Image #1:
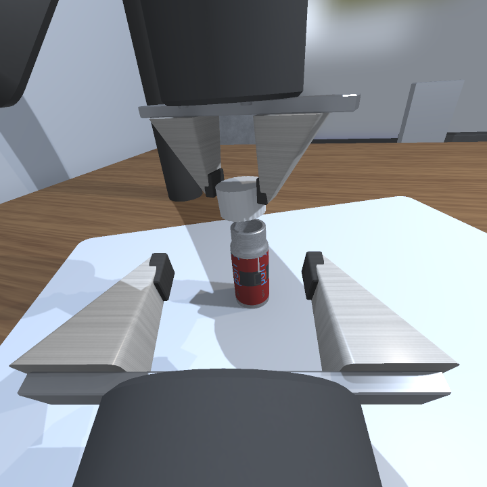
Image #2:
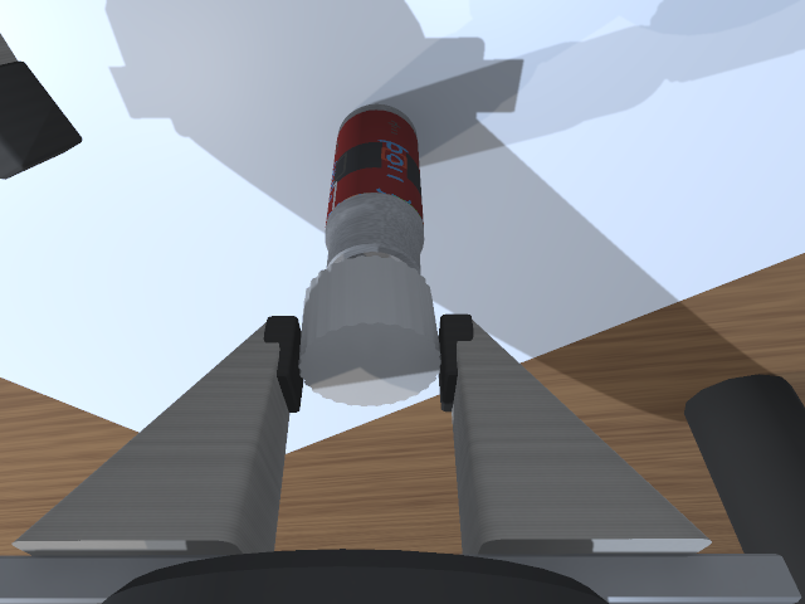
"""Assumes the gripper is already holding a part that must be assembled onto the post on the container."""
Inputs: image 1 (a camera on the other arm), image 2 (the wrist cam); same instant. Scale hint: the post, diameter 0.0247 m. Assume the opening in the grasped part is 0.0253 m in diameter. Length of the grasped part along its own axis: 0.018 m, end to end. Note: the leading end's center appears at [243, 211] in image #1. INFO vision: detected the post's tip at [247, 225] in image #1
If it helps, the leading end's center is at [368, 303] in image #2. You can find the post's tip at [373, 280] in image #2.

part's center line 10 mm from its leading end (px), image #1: [241, 196]
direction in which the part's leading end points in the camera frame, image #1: [0.12, 0.84, 0.52]
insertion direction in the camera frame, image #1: [0.06, 0.85, 0.53]
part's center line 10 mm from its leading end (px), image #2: [369, 336]
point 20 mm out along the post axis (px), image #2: [371, 343]
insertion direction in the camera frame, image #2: [0.00, -0.75, 0.66]
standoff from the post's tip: 13.3 mm
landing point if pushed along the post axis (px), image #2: [369, 262]
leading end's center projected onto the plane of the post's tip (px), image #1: [244, 229]

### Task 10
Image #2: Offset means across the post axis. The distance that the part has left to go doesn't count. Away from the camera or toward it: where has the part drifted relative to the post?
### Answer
Toward it

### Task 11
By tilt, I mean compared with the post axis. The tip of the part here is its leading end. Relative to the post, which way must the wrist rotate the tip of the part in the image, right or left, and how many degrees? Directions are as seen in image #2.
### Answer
Right, 3 degrees

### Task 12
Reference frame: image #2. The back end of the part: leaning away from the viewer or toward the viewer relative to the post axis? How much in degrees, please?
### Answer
2° toward

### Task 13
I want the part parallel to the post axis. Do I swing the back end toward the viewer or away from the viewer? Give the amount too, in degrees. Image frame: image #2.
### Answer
2° away
